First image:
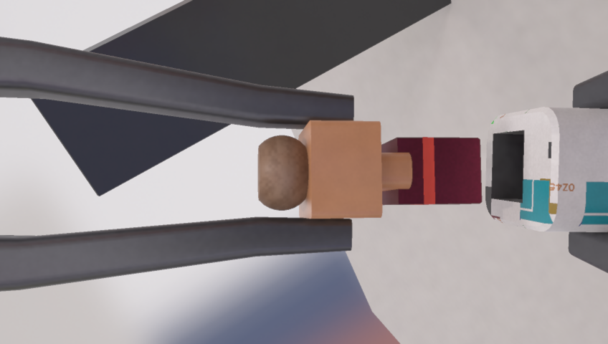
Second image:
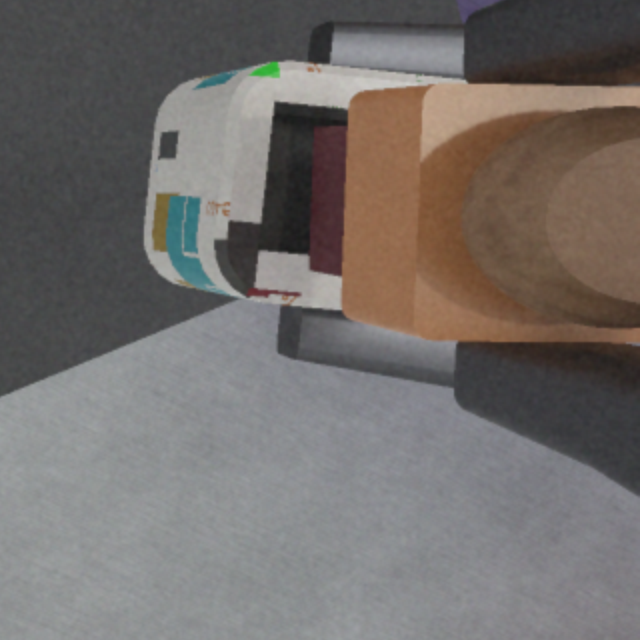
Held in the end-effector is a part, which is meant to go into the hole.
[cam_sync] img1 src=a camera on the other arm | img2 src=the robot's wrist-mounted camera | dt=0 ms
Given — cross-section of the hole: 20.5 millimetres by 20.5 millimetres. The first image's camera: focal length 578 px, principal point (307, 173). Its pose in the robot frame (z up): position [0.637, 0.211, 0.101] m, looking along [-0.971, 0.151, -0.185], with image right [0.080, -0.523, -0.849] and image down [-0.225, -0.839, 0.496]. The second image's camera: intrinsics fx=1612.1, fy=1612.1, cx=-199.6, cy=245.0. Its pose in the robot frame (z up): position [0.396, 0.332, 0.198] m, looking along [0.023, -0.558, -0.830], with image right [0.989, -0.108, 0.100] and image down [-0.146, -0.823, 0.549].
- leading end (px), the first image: (469, 172)
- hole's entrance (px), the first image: (506, 166)
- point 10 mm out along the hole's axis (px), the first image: (474, 165)
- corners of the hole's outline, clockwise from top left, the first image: (492, 133), (524, 129), (522, 203), (491, 198)
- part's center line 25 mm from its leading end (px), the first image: (385, 172)
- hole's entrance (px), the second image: (338, 183)
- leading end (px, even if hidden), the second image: (378, 200)
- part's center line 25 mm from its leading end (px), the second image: (469, 206)
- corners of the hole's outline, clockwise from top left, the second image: (274, 100), (419, 116), (402, 265), (257, 250)
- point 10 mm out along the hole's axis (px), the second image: (369, 183)
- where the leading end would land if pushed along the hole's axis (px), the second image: (341, 199)
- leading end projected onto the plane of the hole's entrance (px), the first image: (507, 173)
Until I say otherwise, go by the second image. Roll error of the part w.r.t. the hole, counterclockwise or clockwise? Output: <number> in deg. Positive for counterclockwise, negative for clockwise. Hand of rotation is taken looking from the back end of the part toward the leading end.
5
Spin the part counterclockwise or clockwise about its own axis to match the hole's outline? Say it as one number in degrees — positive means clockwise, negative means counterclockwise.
5
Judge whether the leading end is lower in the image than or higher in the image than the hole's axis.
lower
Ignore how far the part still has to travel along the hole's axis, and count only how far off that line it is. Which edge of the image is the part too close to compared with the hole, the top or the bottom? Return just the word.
bottom
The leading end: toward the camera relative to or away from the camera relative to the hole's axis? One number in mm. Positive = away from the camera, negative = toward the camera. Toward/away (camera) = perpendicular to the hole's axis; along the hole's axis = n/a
0
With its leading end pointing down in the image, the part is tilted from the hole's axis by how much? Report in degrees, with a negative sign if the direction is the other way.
-1
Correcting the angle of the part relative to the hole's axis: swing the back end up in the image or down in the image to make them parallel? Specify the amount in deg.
1° up
